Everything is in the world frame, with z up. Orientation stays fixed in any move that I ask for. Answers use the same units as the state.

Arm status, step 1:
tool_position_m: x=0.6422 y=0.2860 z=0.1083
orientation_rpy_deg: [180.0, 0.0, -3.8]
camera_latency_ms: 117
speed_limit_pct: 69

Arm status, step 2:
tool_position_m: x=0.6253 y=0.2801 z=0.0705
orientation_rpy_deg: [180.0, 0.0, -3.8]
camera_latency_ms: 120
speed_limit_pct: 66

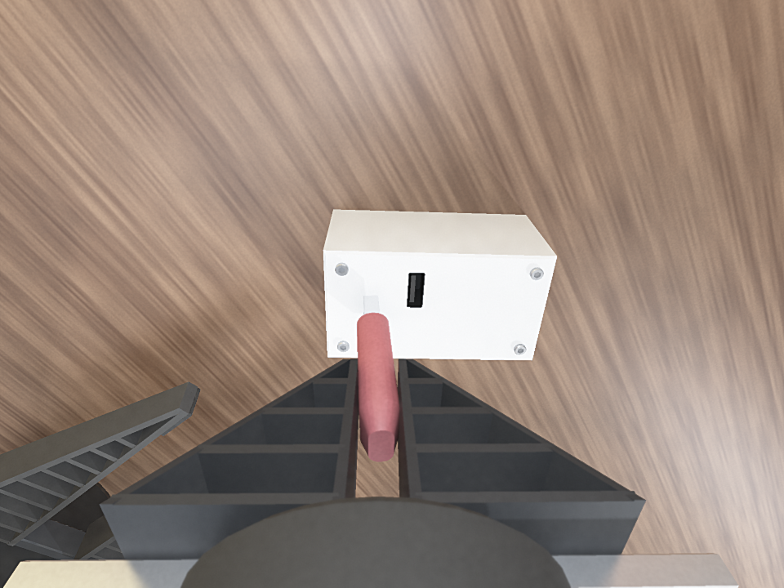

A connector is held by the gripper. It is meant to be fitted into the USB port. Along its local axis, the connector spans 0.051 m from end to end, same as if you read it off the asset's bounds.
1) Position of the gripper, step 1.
x=0.6422 y=0.2860 z=0.1083
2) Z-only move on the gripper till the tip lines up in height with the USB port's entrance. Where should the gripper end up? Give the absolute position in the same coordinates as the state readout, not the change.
x=0.6253 y=0.2801 z=0.0678
